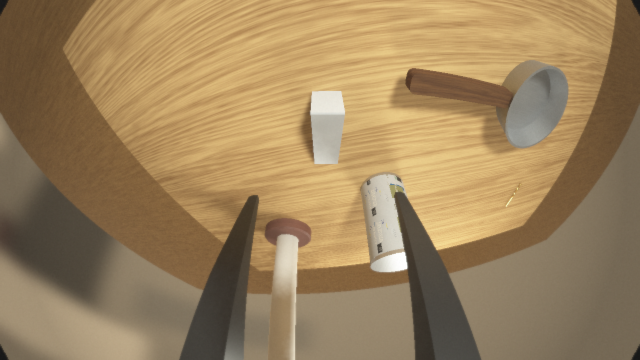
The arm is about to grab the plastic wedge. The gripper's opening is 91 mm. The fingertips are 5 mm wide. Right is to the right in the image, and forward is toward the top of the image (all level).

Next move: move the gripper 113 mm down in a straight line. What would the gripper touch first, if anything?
Nothing
